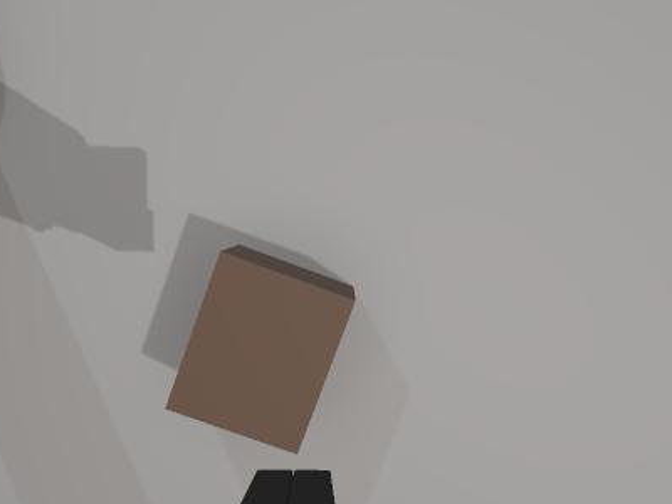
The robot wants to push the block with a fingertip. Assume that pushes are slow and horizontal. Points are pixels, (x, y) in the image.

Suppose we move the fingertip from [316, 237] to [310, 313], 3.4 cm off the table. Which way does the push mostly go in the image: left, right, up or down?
down

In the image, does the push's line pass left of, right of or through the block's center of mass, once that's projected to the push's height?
Right of it

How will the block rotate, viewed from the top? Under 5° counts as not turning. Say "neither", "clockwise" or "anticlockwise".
clockwise
